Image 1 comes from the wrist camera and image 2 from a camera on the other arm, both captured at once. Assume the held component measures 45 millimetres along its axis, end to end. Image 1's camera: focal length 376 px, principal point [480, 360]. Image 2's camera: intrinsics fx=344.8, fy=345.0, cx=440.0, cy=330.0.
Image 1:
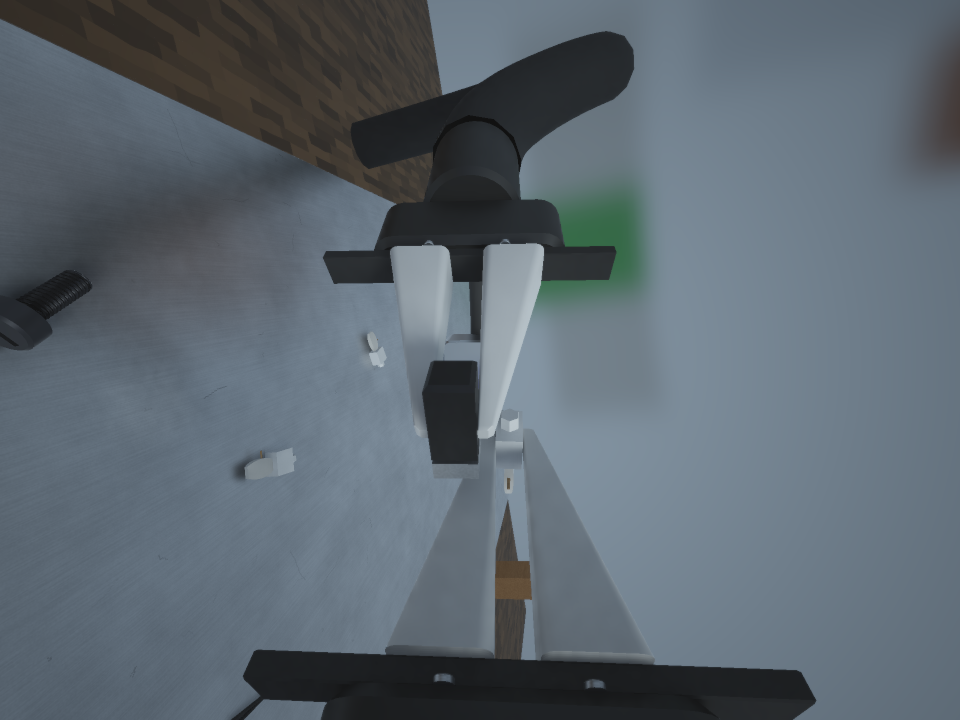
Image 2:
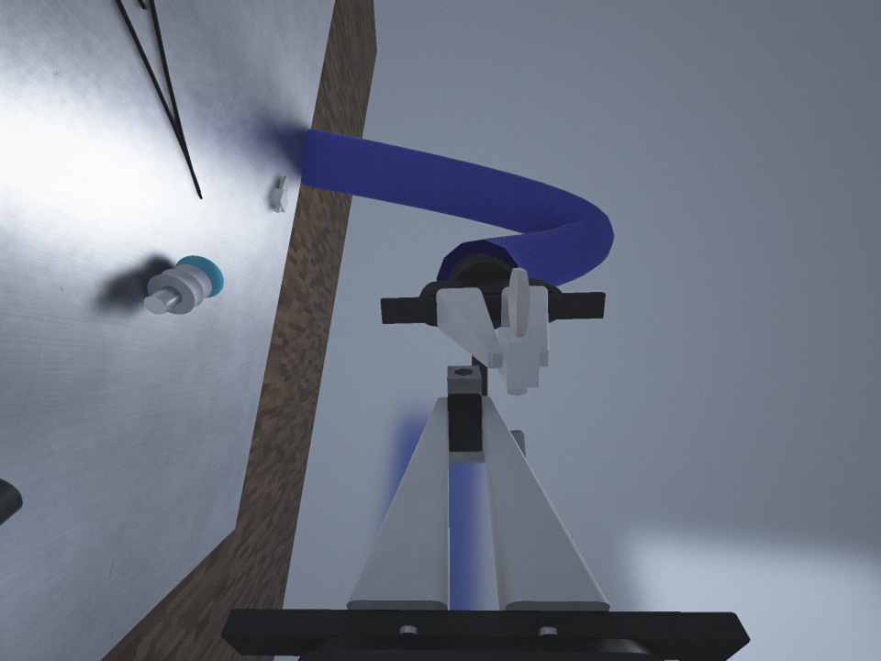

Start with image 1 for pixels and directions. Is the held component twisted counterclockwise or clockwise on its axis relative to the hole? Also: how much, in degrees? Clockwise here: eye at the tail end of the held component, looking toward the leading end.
2 degrees counterclockwise
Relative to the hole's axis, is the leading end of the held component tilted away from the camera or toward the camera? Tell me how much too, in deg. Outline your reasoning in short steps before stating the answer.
Leading end at [509, 414]
30 mm back along its center line: [508, 464]
If it were straight, that would be at [509, 465]
The difference has a component of 1.3 px away from the camera
At about 1.7 px/mm, that's 1.3 / 1.7 = 0.8 mm
Its tail end leans asin(0.8 / 30) = 2° that way, so its leading end points toward the camera
So: 2 degrees toward
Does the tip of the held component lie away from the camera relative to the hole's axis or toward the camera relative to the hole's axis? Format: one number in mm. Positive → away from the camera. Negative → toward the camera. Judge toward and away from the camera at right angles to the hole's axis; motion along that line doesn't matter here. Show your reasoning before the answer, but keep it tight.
Image 1: leading end at [509, 414], hole at [458, 460]
Image 2: leading end at [515, 391], hole at [463, 371]
Let g be the gap along the axis, d the offset away from image 1's camera, and s the offset to the right in image 1
s ≈ 19.8 mm
In image 1 it looks -15.7 mm out along the axis: 0.69 g - 0.72 d + 0.08 s = -15.7
In image 2 it looks -7.4 mm out along the axis: 0.93 g - 0.36 d - 0.01 s = -7.4
Solving: g = 2.5 mm, d = 26.4 mm
So: +26.4
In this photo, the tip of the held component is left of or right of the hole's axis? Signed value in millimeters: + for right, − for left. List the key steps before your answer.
Leading end at [509, 414], hole at [458, 460]
Gap along the axis ≈ 2.5 mm
Pushed straight in, it lands at [509, 410]
Its miss has a component of 52.5 px right
Scale that way ≈ 2.65 px/mm
Offset = 52.5 / 2.65 = 19.8 mm
So: +19.8
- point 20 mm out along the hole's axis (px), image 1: [461, 497]
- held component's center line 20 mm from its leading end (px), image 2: [517, 340]
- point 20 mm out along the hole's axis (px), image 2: [463, 329]
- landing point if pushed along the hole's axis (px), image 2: [515, 397]
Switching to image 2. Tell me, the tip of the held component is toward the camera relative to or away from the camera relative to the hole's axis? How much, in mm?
25.2 mm toward
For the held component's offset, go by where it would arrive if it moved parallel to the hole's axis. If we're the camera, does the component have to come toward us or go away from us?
away from us
